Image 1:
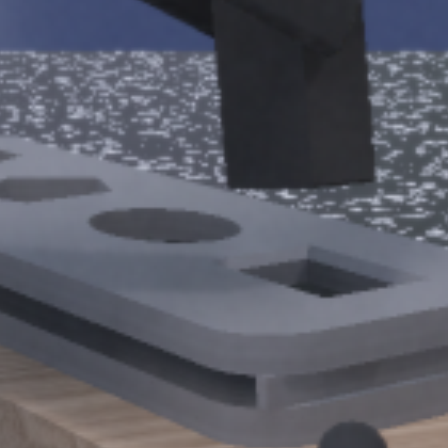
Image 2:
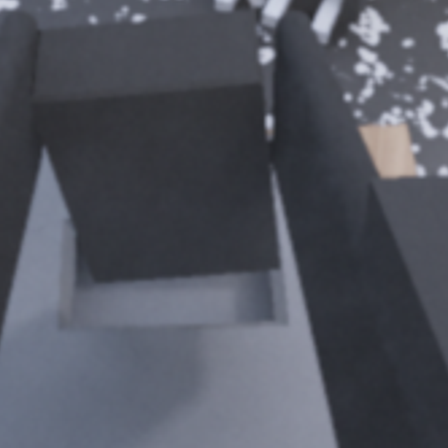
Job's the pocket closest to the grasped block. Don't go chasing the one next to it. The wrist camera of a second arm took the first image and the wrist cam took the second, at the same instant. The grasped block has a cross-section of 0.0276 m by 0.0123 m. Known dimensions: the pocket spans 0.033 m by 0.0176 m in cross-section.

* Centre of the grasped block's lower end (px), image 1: [300, 185]
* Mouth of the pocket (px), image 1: [316, 269]
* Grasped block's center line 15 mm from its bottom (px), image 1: [292, 96]
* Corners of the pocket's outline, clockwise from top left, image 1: [221, 261], [306, 247], [415, 278], [328, 294]
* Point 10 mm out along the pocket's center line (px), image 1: [315, 212]
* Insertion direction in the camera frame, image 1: [0.01, 0.98, 0.22]
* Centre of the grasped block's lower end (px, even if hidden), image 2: [186, 245]
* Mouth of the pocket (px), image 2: [172, 271]
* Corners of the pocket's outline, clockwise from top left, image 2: [73, 228], [267, 225], [276, 315], [70, 319]
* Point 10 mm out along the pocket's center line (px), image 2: [172, 240]
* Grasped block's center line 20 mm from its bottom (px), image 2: [169, 167]
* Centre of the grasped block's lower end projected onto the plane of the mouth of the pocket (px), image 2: [184, 293]
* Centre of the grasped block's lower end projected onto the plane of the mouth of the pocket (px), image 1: [302, 275]
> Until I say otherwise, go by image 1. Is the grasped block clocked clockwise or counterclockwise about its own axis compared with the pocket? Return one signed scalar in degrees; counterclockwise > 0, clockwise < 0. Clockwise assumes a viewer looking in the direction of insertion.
-1
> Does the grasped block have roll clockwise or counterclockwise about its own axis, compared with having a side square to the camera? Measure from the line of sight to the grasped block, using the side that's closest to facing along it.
Counterclockwise
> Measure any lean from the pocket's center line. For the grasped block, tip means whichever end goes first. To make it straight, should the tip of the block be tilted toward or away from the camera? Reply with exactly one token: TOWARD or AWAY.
AWAY
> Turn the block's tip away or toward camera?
away
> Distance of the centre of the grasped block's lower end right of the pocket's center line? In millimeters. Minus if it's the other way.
-2.4
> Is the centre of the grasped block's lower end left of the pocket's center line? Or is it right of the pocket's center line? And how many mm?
2.4 mm left
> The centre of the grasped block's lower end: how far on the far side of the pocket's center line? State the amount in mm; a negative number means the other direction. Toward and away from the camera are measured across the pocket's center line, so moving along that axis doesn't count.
-3.9
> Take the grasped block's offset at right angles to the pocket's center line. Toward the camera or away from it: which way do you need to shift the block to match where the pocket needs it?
Away
